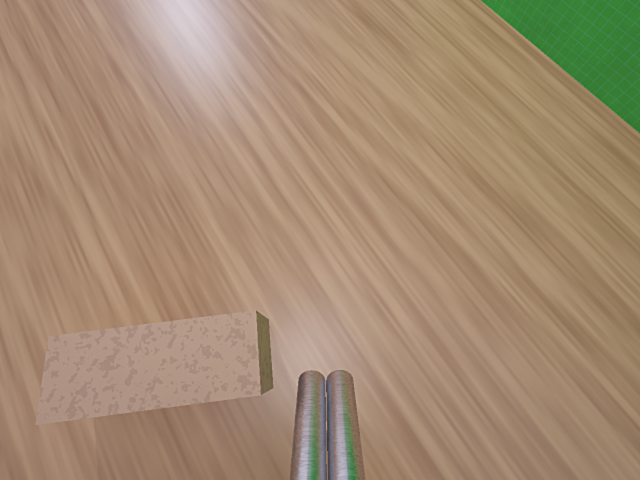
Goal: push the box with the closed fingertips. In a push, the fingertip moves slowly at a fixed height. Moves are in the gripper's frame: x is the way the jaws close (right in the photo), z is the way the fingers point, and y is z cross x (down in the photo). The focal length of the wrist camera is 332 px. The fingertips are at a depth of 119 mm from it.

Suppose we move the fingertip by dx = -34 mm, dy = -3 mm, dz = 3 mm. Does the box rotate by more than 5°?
No

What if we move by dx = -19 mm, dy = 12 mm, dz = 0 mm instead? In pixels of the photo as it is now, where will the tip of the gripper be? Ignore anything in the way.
[273, 408]
